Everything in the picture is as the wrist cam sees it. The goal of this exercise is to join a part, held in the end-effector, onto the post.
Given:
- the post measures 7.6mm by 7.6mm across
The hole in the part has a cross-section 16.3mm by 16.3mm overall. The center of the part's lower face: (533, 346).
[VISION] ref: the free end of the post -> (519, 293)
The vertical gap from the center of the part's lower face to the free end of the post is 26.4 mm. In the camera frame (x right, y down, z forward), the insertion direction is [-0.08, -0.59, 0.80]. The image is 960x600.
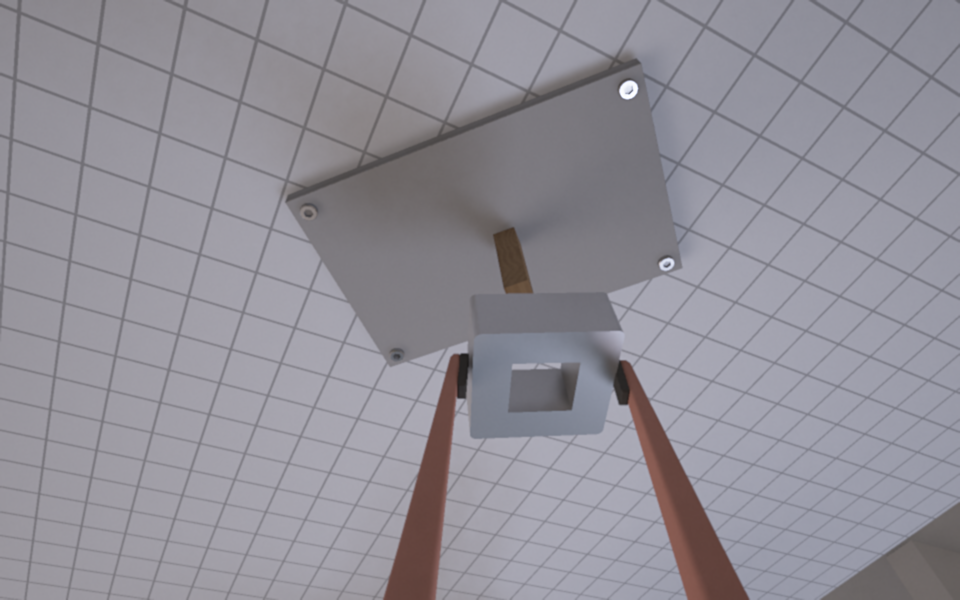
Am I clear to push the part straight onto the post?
No. Roll the part 22° anticlockwise, as seen from its rear end. Then slide it straight on.
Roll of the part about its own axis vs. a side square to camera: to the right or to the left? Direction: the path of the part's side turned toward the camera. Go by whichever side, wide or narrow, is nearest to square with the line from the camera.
Right
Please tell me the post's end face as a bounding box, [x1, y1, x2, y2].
[503, 280, 535, 307]
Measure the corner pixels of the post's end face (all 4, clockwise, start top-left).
(503, 288), (527, 280), (535, 299), (511, 307)
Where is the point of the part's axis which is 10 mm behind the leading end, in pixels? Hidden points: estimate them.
(539, 372)
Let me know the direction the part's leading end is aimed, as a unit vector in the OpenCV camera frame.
[-0.08, -0.59, 0.80]
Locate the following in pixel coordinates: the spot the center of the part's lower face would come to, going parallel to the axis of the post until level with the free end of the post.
(520, 288)
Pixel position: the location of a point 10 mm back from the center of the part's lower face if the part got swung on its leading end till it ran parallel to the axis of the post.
(539, 372)
